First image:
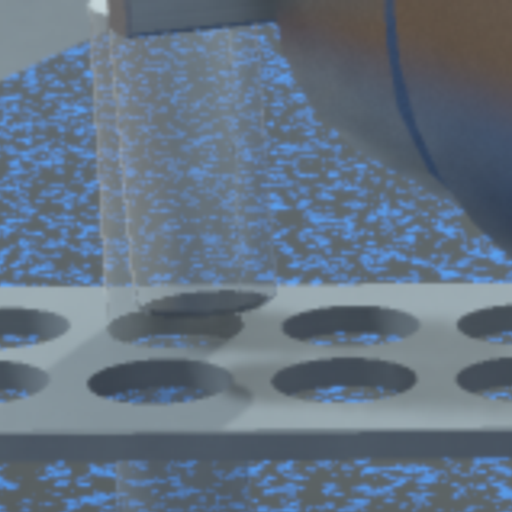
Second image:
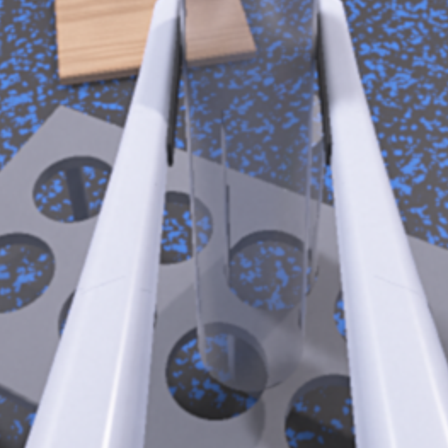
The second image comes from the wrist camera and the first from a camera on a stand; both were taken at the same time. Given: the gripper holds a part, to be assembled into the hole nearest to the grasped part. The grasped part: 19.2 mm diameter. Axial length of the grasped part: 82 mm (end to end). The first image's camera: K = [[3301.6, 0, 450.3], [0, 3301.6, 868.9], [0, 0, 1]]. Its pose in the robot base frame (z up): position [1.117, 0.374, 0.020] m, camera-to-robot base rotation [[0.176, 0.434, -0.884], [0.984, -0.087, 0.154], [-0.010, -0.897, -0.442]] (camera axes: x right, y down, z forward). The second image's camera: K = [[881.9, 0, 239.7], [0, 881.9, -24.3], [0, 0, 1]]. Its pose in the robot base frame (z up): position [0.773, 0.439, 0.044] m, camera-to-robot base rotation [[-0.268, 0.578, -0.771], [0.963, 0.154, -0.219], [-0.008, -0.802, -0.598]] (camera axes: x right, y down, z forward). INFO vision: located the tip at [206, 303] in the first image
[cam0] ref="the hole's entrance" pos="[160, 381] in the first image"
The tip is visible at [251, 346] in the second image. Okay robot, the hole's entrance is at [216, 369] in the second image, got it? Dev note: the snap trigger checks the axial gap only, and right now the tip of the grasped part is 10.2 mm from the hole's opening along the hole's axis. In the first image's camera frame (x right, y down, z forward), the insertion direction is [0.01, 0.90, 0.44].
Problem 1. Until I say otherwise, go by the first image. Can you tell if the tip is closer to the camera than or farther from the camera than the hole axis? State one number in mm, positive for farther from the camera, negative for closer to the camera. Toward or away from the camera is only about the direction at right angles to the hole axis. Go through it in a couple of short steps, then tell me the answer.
The first image: tip at [206, 303], hole at [160, 381]
The second image: tip at [251, 346], hole at [216, 369]
Let g be the gap along the axis, d the offset away from the first image's camera, and s the offset to the right in the first image
s ≈ 6.6 mm
In the first image it looks 10.0 mm out along the axis: 0.95 g + 0.3 d = 10.0
In the second image it looks 3.4 mm out along the axis: 0.49 g + 0.79 d - 0.36 s = 3.4
Solving: g = 10.2 mm, d = 1.0 mm
So: 1.0

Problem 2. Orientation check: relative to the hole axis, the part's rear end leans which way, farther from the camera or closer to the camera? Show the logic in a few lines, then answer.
Tip at [206, 303]
30 mm back along its center line: [187, 76]
If it were straight, that would be at [196, 79]
The difference has a component of 4.8 px farther from the camera
At about 1.73 px/mm, that's 4.8 / 1.73 = 2.8 mm
Its rear end leans asin(2.8 / 30) = 5° that way, so its tip points closer to the camera
So: Farther

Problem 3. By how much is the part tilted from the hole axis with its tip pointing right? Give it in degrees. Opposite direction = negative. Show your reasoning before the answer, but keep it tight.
Tip at [206, 303]
30 mm back along its center line: [187, 76]
If it were straight, that would be at [196, 79]
The difference has a component of 9.0 px left
At about 7.68 px/mm, that's 9.0 / 7.68 = 1.2 mm
Its rear end leans asin(1.2 / 30) = 2° that way, so its tip points right
So: 2
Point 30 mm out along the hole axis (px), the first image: [149, 160]
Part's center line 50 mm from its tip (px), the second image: [249, 138]
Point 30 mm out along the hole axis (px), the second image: [212, 275]
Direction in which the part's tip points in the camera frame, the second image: [0.01, 0.86, 0.51]
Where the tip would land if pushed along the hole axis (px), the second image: [251, 376]
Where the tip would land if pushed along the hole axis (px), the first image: [209, 377]

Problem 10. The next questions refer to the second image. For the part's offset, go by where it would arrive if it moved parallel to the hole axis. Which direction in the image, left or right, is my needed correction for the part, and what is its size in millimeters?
Left, 6.5 mm

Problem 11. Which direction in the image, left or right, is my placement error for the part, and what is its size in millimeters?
Right, 6.5 mm

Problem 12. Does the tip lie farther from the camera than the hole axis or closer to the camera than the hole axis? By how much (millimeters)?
Closer, 1.6 mm

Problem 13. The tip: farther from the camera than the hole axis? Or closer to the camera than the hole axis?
Closer
